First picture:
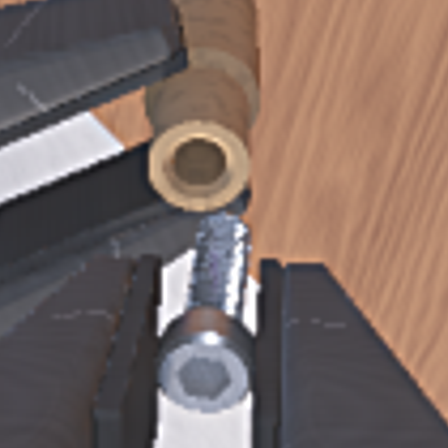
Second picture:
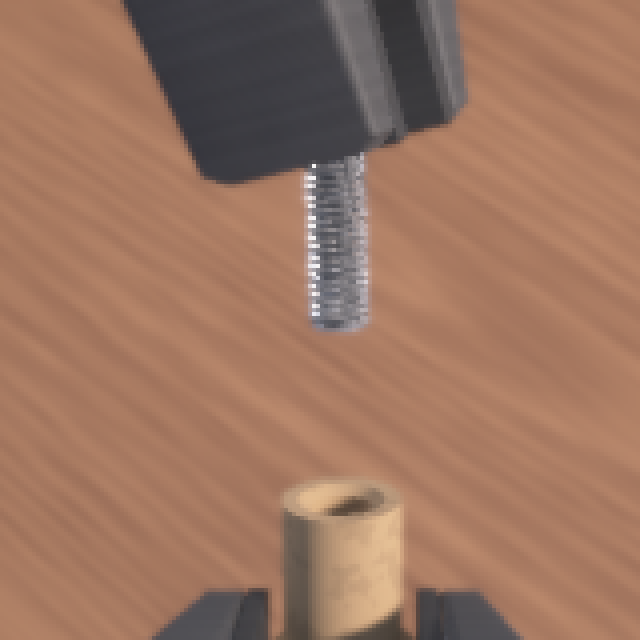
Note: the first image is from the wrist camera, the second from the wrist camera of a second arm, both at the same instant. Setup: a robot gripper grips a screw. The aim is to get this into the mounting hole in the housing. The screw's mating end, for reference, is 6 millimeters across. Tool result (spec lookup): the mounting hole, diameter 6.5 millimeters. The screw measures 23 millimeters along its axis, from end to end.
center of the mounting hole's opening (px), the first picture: (199, 166)
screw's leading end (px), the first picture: (224, 235)
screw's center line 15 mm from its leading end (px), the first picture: (211, 323)
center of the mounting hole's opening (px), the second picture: (341, 498)
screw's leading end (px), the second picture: (339, 323)
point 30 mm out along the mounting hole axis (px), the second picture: (337, 193)
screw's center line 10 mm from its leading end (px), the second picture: (336, 223)
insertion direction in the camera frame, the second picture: [0.00, 0.96, 0.27]
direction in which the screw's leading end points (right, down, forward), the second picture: [0.01, 0.94, 0.35]
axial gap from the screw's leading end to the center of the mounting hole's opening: 17 mm
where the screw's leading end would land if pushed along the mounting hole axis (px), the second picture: (341, 485)
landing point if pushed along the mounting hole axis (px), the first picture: (226, 155)

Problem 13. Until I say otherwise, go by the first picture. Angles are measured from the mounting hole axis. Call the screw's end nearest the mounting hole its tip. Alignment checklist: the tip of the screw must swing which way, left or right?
left

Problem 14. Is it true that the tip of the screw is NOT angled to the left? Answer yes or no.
yes

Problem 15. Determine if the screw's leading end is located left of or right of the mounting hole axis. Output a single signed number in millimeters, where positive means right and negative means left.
3

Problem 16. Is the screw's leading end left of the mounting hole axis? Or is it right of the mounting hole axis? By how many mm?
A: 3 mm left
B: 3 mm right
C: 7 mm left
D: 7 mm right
B

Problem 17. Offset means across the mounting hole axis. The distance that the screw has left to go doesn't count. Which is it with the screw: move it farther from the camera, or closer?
Move it farther from the camera, 2 mm.

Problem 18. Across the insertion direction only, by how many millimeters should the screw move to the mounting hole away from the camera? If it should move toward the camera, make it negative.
+2 mm

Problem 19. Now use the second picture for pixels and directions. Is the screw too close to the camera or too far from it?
Too far

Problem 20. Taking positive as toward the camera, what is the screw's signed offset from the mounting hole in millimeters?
-3 mm
